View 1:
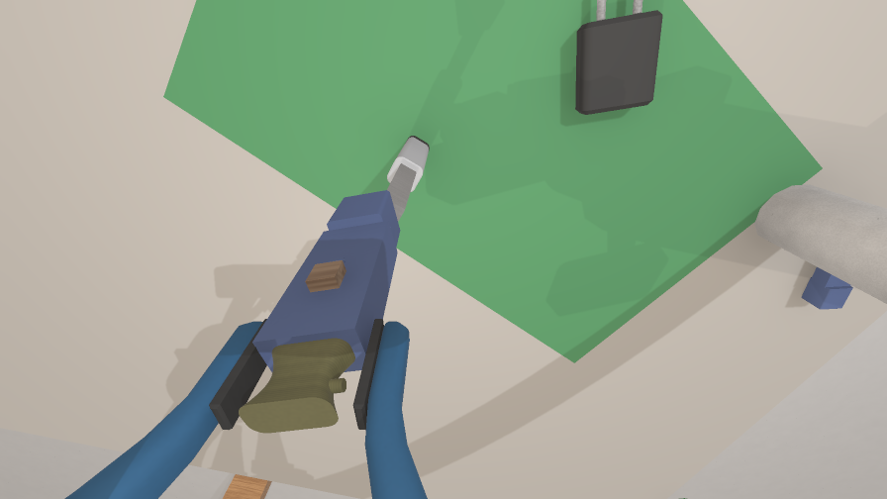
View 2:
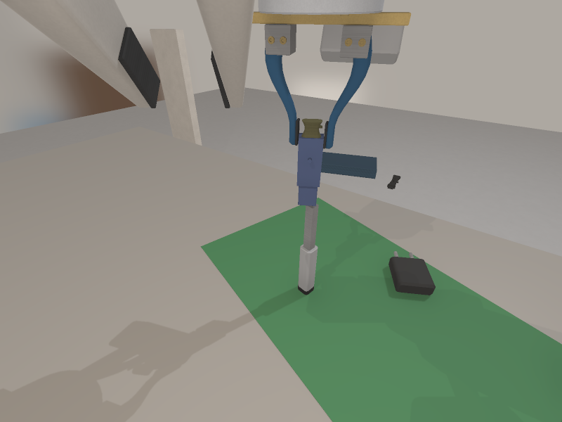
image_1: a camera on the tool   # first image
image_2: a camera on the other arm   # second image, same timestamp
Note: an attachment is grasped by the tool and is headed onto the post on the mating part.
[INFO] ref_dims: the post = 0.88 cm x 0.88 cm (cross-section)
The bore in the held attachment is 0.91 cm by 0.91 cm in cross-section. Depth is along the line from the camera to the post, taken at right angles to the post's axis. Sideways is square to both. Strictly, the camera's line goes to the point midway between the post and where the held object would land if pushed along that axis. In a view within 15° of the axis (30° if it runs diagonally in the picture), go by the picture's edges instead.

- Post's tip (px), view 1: x=388, y=213
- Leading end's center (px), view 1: x=372, y=215
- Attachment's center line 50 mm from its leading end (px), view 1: x=332, y=311
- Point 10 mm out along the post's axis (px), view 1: x=384, y=224
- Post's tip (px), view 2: x=312, y=204
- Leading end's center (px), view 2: x=307, y=200
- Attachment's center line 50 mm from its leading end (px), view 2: x=310, y=150
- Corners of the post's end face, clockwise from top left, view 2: x=305, y=204, x=311, y=201, x=318, y=205, x=312, y=208
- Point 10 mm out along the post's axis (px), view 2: x=312, y=195
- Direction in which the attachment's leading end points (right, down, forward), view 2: [0.01, 0.79, 0.61]
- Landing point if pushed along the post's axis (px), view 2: x=307, y=203
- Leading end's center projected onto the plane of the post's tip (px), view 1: x=374, y=211

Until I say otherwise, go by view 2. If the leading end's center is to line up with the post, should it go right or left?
Right

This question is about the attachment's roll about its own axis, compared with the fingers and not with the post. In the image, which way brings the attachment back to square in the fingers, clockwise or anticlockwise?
clockwise

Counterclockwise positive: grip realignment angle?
-10°

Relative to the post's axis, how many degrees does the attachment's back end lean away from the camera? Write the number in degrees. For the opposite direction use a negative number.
-4

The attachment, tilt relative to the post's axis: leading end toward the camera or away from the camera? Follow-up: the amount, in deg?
Away, 4 degrees

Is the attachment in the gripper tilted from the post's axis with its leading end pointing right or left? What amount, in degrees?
0 degrees

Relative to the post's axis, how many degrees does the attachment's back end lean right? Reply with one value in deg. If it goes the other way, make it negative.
0

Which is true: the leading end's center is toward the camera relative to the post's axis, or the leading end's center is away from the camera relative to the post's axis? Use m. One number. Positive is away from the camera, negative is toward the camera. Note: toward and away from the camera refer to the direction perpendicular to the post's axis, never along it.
0.001

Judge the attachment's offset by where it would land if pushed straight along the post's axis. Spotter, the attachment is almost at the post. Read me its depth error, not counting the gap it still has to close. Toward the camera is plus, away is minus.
-1 mm

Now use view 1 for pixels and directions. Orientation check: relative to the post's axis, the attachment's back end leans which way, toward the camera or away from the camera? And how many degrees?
Away, 3 degrees
